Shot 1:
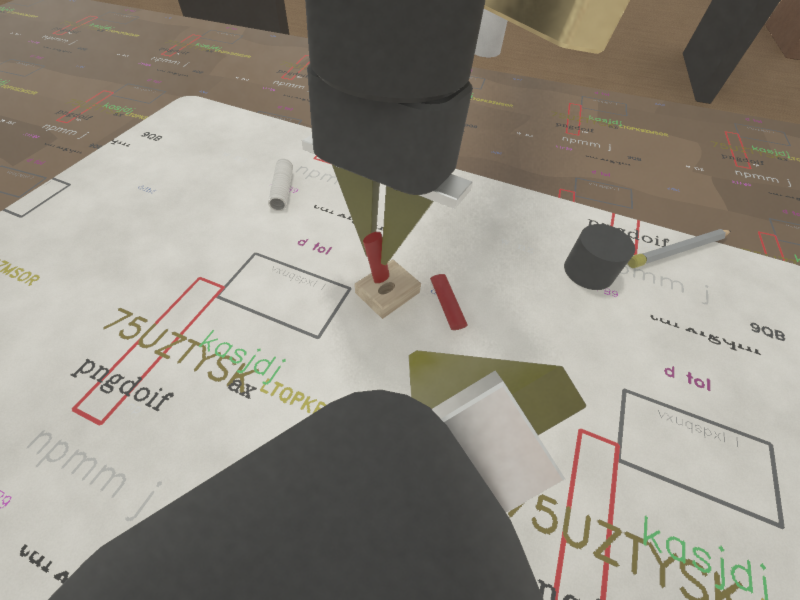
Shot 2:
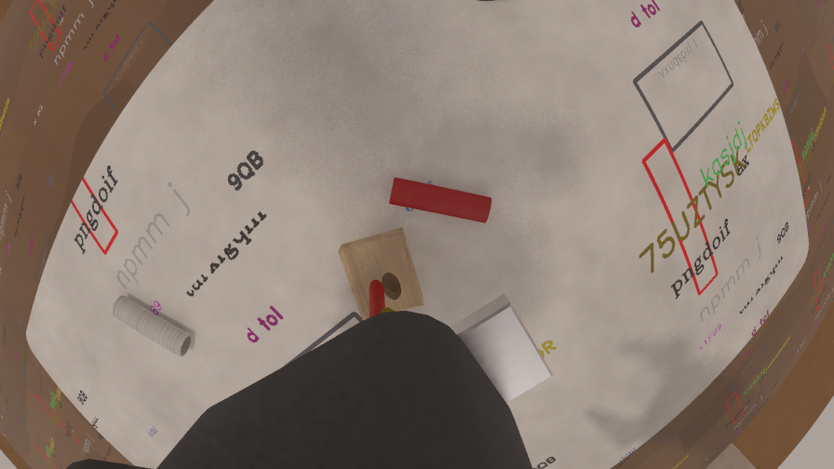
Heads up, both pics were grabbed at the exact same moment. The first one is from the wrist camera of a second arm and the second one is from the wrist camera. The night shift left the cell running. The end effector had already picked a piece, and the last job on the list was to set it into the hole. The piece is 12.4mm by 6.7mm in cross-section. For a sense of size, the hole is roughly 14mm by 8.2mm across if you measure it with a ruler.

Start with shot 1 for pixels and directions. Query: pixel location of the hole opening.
(386, 288)
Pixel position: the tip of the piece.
(381, 278)
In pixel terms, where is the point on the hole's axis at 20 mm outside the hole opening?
(387, 269)
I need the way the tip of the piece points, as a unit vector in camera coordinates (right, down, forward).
[0.10, 0.48, 0.87]
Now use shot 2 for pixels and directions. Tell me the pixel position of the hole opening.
(391, 286)
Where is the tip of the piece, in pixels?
(376, 291)
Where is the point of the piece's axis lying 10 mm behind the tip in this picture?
(377, 304)
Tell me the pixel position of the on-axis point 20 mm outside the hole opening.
(390, 305)
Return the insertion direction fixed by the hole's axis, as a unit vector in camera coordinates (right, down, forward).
[-0.05, -0.24, 0.97]
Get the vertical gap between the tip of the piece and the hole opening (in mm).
4.2
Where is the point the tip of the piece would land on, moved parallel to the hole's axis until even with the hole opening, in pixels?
(377, 287)
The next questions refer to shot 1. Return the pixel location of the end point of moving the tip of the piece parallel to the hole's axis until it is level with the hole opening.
(381, 282)
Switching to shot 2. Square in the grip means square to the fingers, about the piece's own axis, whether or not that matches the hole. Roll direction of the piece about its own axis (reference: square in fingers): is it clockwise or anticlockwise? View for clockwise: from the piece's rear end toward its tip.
Clockwise
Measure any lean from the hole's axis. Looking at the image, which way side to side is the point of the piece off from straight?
Left
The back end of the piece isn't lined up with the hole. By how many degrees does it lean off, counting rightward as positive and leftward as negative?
+5°
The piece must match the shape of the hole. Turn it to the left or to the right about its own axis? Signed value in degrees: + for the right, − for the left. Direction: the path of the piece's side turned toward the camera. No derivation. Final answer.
-10
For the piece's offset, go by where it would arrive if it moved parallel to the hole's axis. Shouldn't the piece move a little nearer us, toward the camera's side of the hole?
Yes
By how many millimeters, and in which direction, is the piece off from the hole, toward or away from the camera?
1.4 mm away from the camera
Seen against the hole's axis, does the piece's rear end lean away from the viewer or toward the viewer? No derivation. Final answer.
Away
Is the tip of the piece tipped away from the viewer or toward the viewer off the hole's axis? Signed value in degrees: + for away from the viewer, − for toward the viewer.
-10
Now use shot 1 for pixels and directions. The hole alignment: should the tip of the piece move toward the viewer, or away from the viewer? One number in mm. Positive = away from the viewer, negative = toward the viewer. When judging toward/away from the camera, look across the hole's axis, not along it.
-5.5
